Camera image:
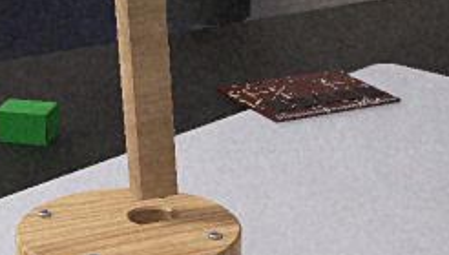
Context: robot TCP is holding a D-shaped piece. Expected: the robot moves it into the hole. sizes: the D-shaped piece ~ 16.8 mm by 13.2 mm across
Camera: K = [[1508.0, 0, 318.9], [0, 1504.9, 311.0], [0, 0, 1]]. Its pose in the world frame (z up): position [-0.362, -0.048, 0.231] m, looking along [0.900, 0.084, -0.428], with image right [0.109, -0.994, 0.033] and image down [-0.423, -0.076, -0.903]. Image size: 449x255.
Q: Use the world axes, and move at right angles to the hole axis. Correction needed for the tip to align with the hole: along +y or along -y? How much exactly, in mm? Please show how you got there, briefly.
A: Move right ≈ -0.2 mm, along [0.21, -0.98, 0.00]
Move farther from the camera ≈ -0.1 mm, along [0.98, 0.21, 0.00]
y: -0.2 × -0.98 + -0.1 × 0.21 = 0.2 mm
Final answer: 0.2 mm +y
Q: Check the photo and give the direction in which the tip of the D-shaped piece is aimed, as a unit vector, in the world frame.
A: [-0.10, -0.08, -0.99]
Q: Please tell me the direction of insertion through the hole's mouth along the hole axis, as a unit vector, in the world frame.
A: [0.00, 0.00, -1.00]
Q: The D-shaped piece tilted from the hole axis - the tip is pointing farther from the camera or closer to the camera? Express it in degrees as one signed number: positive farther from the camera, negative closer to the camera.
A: -6
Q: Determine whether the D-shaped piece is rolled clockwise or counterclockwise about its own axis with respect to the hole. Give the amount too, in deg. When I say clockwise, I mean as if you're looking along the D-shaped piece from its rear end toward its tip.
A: 0°
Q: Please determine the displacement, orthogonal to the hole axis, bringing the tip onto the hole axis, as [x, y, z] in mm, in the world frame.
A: [-0.1, 0.2, 0.0]
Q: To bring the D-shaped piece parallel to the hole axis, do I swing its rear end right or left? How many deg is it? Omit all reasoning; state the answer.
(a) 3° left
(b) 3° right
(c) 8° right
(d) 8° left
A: b
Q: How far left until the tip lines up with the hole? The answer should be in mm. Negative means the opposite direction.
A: 0.2
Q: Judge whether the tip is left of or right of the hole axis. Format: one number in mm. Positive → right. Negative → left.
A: 0.2
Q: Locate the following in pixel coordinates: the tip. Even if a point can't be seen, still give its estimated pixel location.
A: (154,194)
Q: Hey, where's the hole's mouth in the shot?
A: (153,215)
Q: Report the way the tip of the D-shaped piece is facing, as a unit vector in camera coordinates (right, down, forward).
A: [0.03, 0.94, 0.33]
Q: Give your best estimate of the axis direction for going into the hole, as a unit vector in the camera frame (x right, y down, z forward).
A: [-0.03, 0.90, 0.43]
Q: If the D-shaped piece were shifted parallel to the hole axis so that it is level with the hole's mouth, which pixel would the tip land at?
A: (154,215)
